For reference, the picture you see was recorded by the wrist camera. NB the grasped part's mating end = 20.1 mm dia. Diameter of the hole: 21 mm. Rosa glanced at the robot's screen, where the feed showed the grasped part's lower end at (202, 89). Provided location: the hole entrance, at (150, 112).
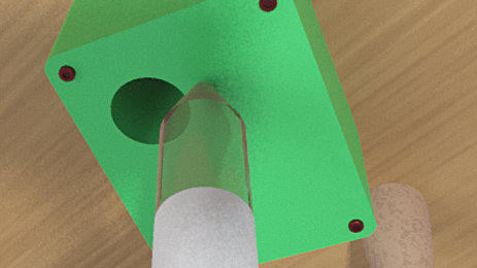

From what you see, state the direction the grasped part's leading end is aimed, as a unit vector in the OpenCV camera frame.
[0.01, -0.62, 0.79]

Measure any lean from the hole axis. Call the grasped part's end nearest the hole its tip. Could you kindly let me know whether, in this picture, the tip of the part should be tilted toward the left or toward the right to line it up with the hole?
The tip should be tilted toward the right.

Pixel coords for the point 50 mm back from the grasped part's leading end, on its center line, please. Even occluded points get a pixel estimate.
(204, 231)

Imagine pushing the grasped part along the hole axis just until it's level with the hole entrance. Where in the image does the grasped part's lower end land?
(202, 86)

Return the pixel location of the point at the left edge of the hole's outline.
(110, 106)

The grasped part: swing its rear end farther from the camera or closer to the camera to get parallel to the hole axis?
Closer

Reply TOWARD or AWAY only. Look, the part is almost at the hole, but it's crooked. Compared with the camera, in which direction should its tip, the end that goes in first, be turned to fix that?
AWAY

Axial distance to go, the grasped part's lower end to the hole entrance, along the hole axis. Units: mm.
1.6 mm

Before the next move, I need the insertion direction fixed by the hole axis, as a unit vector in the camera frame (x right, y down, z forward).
[0.07, -0.58, 0.81]

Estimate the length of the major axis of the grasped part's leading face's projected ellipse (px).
20 px

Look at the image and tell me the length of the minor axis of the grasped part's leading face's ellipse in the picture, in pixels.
16 px

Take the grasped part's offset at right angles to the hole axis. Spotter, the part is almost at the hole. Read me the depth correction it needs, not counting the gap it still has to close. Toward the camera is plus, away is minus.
-10.0 mm

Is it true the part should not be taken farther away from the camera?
No
